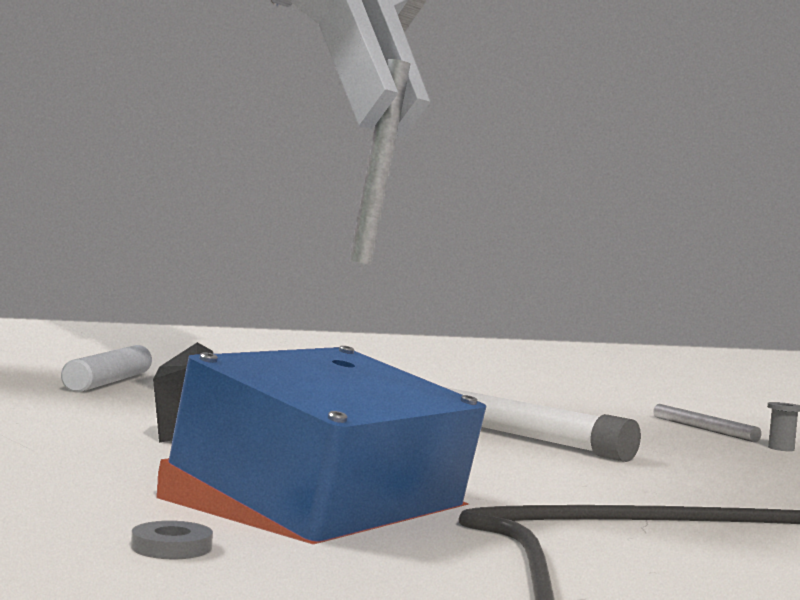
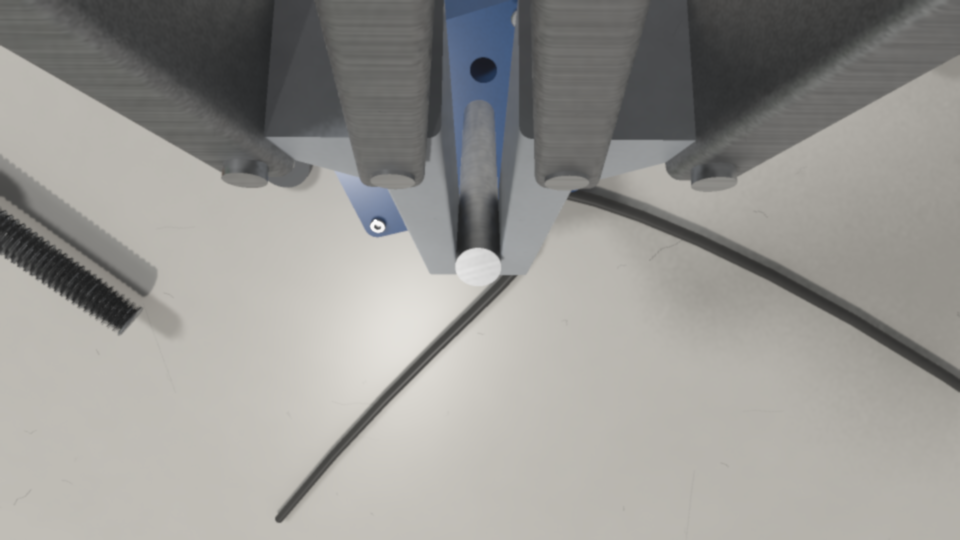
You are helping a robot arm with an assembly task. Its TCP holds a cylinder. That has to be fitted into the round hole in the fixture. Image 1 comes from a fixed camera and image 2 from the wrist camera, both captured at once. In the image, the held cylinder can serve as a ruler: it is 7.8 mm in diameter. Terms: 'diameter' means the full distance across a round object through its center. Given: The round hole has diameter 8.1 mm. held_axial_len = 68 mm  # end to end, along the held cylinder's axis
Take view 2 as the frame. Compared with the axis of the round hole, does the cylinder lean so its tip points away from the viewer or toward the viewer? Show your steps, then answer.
Tip at (479,114)
50 mm back along its center line: (478,213)
If it were straight, that would be at (468,235)
The difference has a component of 21.8 px toward the viewer
At about 4.18 px/mm, that's 21.8 / 4.18 = 5.2 mm
Its rear end leans asin(5.2 / 50) = 6° that way, so its tip points away from the viewer
=> away
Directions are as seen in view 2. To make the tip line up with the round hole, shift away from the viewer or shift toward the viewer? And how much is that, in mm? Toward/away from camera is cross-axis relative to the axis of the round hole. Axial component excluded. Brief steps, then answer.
View 2: tip at (479,114), round hole at (483,70)
View 1: tip at (360,262), round hole at (343,363)
Let g be the gap along the axis, d the offset away from view 2's camera, and s the offset to the right in view 2
s ≈ -0.1 mm
In view 2 it looks 10.8 mm out along the axis: 0.41 g + 0.91 d = 10.8
In view 1 it looks 34.6 mm out along the axis: 0.97 g - 0.2 d + 0.11 s = 34.6
Solving: g = 34.9 mm, d = -3.9 mm
=> away, 3.9 mm
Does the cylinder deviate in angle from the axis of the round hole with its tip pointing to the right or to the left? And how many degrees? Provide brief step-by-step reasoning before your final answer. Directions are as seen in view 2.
Tip at (479,114)
50 mm back along its center line: (478,213)
If it were straight, that would be at (468,235)
The difference has a component of 8.2 px to the right
At about 5.18 px/mm, that's 8.2 / 5.18 = 1.6 mm
Its rear end leans asin(1.6 / 50) = 2° that way, so its tip points to the left
=> left, 2 degrees
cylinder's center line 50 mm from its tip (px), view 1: (388,116)
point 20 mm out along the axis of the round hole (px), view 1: (356,307)
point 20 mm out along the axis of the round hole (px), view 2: (480,101)
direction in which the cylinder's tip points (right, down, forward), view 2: [0.00, -0.56, 0.83]
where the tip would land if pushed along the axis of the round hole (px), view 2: (484,58)
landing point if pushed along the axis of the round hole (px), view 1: (338,360)
